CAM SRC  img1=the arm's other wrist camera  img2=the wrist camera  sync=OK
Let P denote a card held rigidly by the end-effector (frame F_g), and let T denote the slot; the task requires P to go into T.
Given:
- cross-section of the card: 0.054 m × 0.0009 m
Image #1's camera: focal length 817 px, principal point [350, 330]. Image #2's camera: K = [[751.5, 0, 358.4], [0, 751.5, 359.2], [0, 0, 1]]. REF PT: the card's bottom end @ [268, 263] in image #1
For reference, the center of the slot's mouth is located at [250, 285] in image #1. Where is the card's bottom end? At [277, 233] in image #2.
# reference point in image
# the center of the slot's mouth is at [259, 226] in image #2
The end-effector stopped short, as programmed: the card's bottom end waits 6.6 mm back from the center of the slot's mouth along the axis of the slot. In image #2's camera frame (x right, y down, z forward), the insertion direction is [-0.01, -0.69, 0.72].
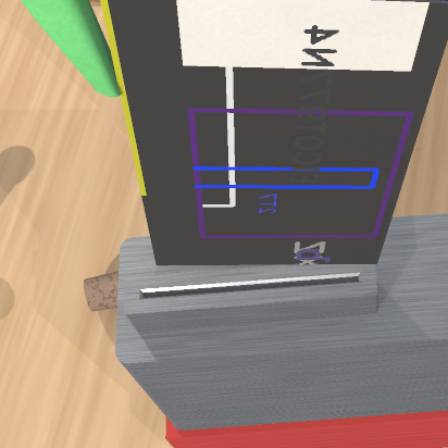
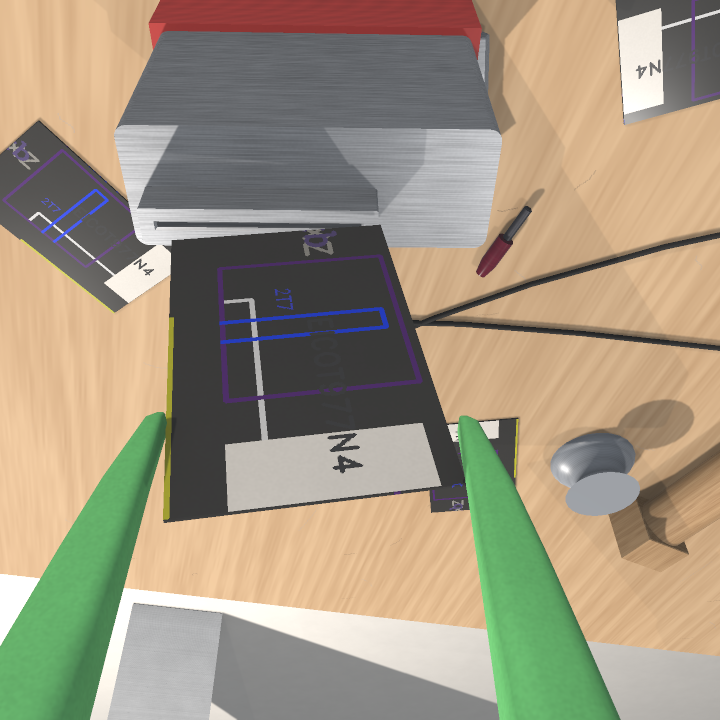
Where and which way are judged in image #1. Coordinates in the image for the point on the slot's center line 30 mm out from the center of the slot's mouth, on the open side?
[230, 226]
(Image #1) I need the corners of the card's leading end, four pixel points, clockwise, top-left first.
[162, 262], [371, 261], [371, 264], [162, 266]
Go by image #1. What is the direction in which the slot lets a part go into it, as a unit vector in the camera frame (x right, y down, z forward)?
[0.03, 0.38, 0.92]
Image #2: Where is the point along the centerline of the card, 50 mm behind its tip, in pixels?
[297, 364]
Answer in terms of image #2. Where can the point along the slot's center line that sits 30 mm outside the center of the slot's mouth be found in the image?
[248, 297]
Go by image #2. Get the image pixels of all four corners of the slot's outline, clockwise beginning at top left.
[159, 223], [358, 225], [358, 230], [160, 228]
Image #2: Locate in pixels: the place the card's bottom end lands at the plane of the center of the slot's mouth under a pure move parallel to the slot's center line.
[279, 219]
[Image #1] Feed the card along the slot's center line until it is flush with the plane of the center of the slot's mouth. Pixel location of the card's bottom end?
[271, 275]
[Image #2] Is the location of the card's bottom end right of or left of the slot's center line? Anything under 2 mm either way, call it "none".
right
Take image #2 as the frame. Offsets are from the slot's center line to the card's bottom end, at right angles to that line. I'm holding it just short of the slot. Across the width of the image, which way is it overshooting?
To the right.
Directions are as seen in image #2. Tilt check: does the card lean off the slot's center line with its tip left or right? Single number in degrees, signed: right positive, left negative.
-8
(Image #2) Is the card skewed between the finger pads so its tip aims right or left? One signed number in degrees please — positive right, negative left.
-9
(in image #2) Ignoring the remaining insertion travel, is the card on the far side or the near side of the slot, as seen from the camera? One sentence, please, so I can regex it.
It is on the near side.
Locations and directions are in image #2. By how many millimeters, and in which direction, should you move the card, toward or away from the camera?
3 mm away from the camera
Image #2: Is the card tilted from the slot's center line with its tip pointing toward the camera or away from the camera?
away
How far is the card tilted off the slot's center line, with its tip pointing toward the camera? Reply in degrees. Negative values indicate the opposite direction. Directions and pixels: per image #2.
-2
